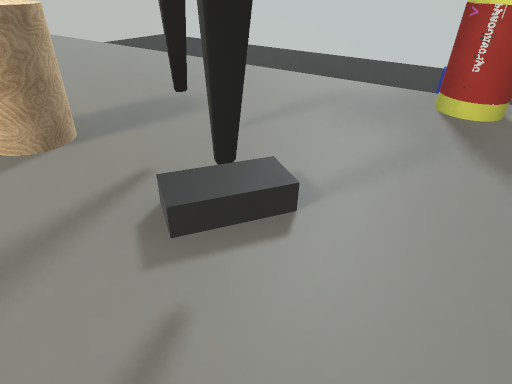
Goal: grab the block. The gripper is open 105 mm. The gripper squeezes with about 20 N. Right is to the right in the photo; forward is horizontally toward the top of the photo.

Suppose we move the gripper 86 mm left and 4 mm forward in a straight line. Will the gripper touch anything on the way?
Yes.
